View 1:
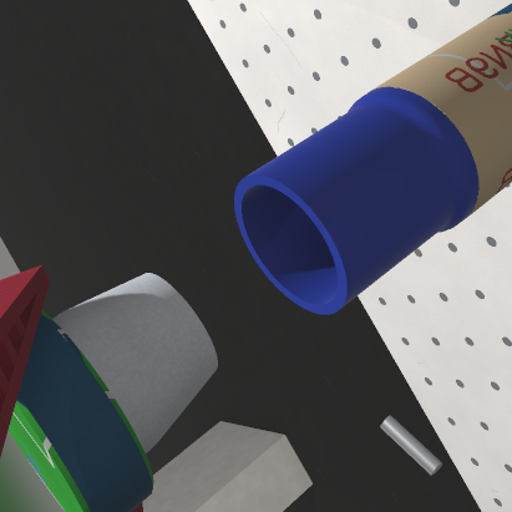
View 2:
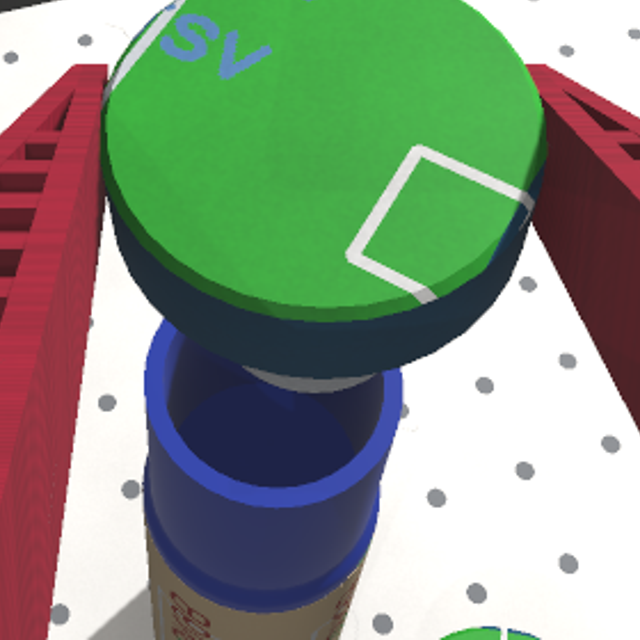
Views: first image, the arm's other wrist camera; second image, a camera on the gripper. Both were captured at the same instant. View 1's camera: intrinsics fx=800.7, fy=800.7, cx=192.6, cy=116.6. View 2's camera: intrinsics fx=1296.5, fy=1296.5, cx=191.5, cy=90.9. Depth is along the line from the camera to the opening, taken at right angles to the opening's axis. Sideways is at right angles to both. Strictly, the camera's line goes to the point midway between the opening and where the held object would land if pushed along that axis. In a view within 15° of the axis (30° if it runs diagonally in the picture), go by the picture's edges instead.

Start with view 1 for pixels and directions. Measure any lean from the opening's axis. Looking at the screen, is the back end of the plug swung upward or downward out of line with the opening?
downward
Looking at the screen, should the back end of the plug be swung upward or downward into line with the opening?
upward
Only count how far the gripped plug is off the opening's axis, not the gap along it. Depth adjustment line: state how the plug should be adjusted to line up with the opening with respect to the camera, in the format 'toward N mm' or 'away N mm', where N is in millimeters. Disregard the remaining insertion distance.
away 6.4 mm
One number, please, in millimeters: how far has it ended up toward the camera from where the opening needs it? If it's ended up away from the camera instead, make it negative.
+6.4 mm
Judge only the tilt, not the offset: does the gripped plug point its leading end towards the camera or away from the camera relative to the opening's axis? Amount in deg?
Towards, 1°
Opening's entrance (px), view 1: (287,245)
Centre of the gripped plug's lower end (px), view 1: (178,322)
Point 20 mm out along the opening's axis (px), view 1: (226,287)
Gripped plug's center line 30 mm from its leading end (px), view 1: (66,409)
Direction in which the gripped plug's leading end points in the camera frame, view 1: [0.75, -0.48, 0.45]
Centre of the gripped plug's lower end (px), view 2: (311,297)
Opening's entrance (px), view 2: (273,379)
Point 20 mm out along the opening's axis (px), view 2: (280,318)
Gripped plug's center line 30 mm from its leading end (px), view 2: (317,166)
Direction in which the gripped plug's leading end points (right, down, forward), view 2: [0.05, 0.60, 0.80]
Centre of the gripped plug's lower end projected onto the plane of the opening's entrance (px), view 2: (293,414)
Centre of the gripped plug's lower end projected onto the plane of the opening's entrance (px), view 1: (297,238)
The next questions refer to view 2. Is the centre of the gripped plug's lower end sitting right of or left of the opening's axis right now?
Right
